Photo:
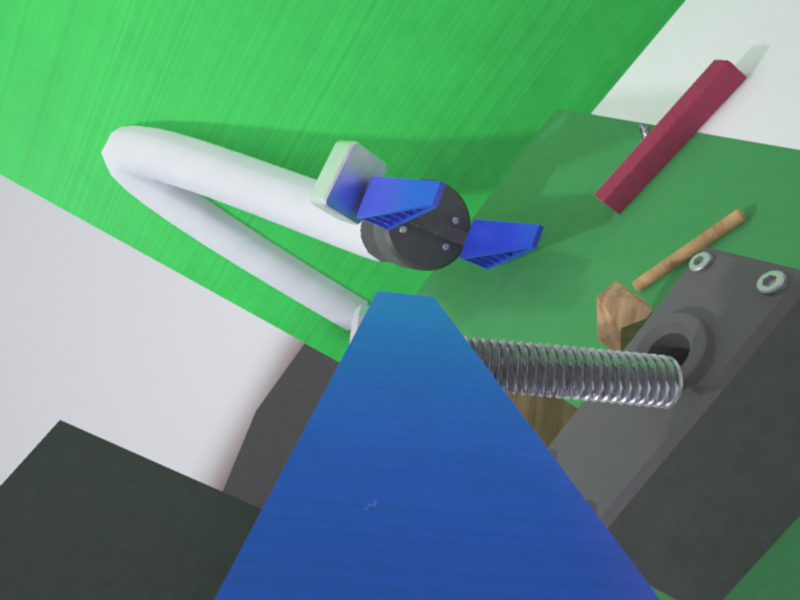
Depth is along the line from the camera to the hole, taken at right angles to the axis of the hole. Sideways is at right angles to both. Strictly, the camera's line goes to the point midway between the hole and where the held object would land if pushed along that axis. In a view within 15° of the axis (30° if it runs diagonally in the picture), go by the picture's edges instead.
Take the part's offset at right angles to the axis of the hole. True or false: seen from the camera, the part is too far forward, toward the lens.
True
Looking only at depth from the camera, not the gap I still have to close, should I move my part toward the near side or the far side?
Toward the far side.
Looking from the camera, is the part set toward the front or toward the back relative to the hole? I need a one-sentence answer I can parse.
It is set toward the front.
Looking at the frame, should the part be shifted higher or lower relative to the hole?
Higher
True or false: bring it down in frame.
False
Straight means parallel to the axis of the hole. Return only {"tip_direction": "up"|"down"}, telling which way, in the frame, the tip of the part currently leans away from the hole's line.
{"tip_direction": "up"}
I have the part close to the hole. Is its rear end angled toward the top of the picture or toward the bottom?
Bottom
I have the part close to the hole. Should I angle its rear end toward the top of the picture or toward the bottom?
Top
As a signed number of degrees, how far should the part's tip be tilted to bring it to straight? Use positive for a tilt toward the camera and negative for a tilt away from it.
-6°
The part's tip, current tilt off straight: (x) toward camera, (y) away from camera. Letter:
x
